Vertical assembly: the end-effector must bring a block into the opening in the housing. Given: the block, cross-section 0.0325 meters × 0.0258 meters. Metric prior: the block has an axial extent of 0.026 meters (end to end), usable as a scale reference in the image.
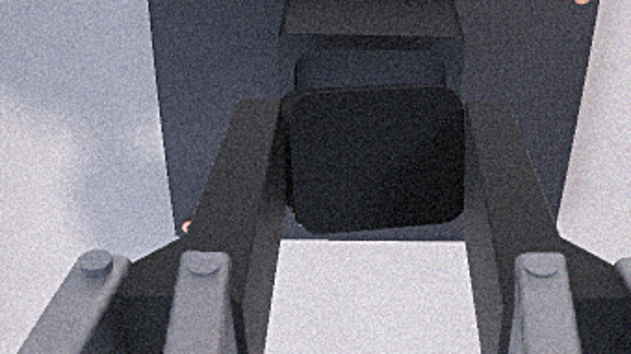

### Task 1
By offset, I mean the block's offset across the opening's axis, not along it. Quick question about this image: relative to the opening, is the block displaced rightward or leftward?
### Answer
It's displaced leftward.
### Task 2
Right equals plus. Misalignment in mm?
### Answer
-3.2 mm
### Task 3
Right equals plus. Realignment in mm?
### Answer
3.2 mm
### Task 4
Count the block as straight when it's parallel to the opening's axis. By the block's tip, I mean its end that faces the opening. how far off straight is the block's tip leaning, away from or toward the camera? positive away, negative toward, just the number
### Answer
+29.5°
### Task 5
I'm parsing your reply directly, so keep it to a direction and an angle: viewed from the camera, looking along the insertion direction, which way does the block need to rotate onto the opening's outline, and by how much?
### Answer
clockwise 1.6°
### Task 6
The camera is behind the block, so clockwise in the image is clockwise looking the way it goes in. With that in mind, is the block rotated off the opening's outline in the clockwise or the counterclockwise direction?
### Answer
It's rotated off in the counterclockwise direction.
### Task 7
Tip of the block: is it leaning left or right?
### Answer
Left.
